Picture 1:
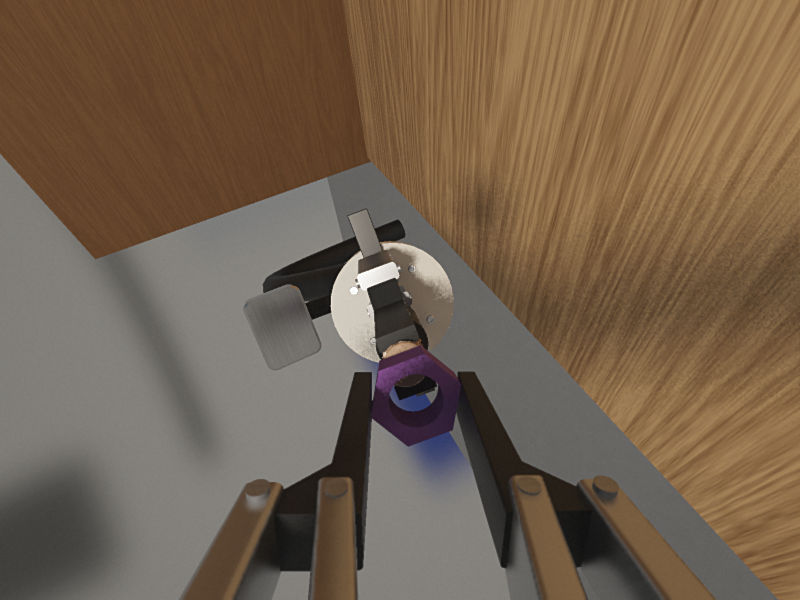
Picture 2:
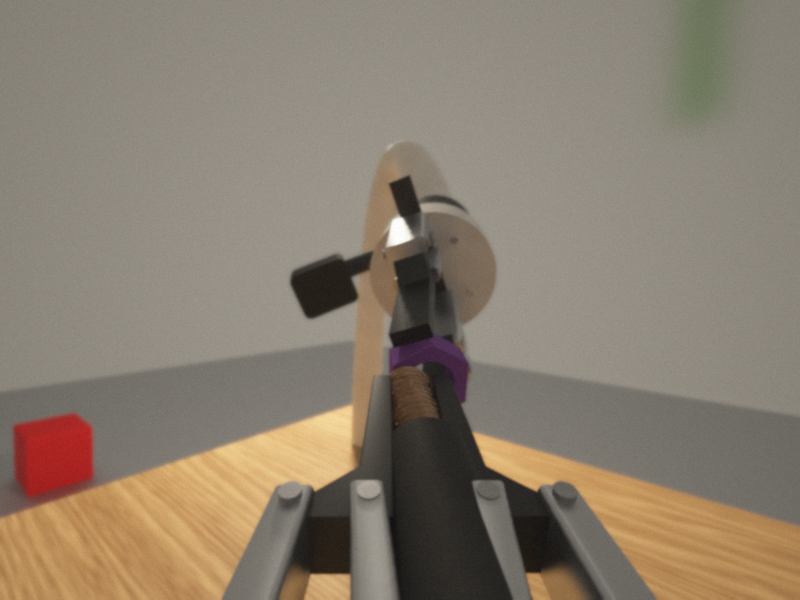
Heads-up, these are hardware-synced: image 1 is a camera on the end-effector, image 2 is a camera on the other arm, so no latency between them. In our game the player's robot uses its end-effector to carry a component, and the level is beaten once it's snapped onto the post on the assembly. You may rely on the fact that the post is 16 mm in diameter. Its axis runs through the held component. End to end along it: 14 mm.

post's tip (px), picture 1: (405, 365)
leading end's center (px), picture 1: (413, 387)
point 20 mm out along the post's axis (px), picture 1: (409, 382)
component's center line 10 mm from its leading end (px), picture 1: (415, 397)
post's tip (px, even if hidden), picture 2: (406, 386)
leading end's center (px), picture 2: (430, 384)
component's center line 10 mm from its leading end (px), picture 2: (425, 370)
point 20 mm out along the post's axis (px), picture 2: (399, 360)
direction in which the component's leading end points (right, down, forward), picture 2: [0.10, 0.31, -0.95]
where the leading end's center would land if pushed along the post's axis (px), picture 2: (430, 384)
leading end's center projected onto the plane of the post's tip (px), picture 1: (413, 387)

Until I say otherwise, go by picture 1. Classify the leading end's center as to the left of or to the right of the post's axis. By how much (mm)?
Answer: right, 0.9 mm

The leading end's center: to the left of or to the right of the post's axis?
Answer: right

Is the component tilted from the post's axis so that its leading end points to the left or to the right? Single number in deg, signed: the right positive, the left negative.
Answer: 0

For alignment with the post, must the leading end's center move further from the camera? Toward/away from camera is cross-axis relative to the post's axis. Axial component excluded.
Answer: no

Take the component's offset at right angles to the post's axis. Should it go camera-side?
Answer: Yes.

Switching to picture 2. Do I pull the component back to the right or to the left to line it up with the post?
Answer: left
